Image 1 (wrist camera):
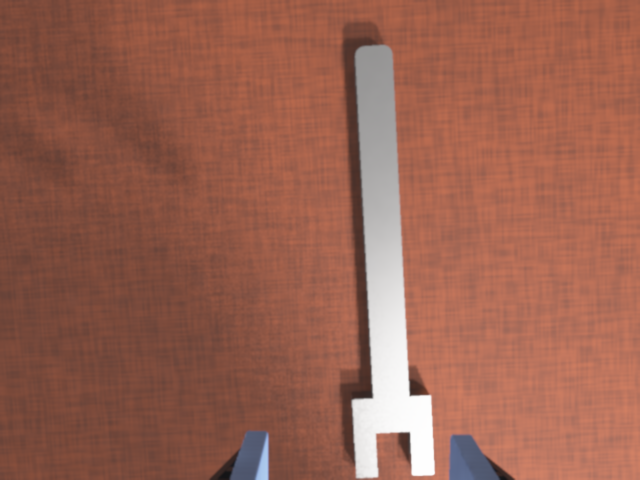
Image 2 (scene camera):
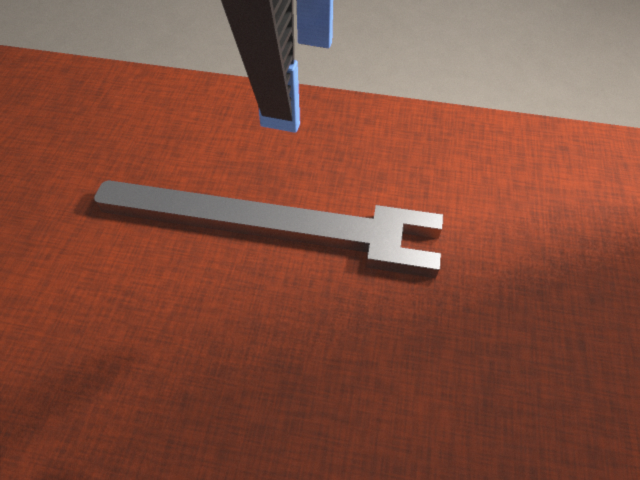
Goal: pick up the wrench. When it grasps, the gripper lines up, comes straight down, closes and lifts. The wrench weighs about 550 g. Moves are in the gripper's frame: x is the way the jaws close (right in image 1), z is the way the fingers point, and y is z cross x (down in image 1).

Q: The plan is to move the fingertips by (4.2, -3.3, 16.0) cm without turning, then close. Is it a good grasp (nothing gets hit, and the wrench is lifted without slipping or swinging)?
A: No
